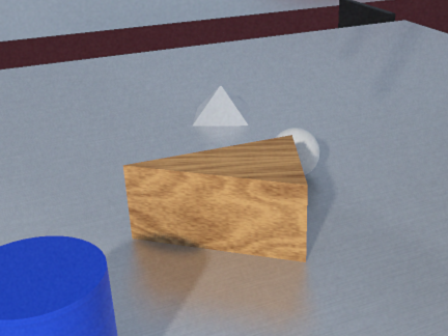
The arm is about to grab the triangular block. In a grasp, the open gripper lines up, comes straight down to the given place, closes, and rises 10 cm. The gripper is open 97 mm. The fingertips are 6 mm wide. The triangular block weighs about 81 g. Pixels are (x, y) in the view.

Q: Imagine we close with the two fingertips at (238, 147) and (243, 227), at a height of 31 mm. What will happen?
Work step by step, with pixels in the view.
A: Way in: clear.
The fingers overlap it by 13 mm from their tips.
Width at the pads: 44 mm
Once gripped, the pads press on it about 20° from head-on.
Weight: about 81 g
Center of mass: (242, 197), 2 mm horizontally from the middle of where it's gripped
The pads can hold that.
Answer: It's held firmly, and lifts cleanly.
